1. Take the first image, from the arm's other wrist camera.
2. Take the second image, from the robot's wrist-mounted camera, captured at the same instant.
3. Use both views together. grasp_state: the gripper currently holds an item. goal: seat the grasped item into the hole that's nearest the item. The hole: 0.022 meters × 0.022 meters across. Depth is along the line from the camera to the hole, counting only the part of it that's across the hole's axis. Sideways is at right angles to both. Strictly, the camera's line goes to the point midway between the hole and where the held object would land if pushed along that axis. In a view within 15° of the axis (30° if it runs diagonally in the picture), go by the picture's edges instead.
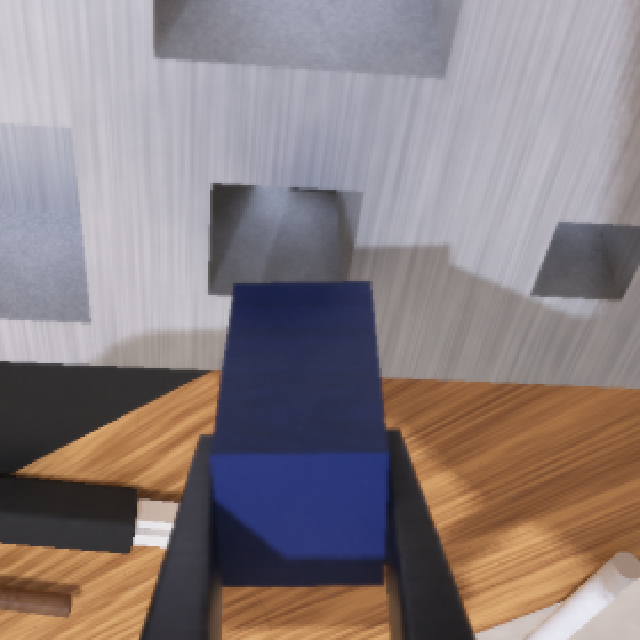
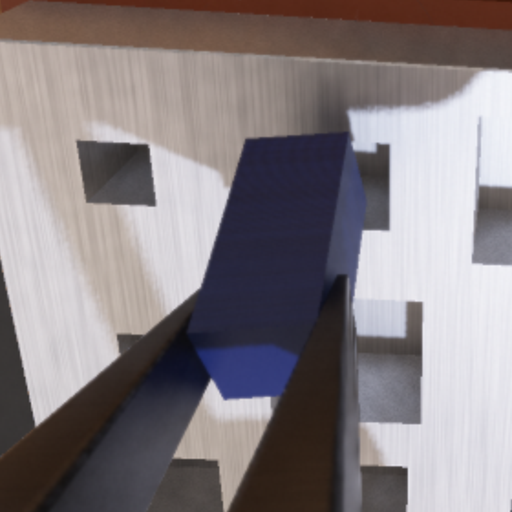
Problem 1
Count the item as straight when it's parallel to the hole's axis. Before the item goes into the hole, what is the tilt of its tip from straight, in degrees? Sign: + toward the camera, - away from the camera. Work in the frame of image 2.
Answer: +15.4°
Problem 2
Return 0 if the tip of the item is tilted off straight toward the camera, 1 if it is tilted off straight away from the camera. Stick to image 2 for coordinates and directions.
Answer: 0
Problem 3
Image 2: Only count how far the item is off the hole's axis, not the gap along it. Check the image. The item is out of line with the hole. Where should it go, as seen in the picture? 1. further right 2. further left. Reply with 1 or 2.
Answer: 1
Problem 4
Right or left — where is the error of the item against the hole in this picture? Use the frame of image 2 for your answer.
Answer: Left
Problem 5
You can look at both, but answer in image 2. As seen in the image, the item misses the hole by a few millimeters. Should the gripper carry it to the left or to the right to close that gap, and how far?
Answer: To the right, 7.3 mm
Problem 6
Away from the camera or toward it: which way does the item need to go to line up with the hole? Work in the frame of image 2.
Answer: away
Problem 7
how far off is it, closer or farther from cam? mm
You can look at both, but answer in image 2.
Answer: closer, 6.7 mm
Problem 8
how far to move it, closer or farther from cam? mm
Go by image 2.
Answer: farther, 6.7 mm
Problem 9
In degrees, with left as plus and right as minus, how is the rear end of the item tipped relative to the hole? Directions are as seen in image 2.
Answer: -11.1°
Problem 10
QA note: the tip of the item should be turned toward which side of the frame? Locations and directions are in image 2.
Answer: Right
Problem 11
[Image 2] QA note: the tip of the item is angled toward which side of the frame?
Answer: Left
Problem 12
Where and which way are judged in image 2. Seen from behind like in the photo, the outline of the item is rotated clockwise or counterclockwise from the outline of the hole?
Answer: counterclockwise
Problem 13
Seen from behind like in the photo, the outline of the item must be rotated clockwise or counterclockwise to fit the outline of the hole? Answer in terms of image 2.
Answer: clockwise
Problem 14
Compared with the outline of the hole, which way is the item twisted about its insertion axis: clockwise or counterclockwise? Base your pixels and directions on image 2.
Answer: It's twisted counterclockwise.
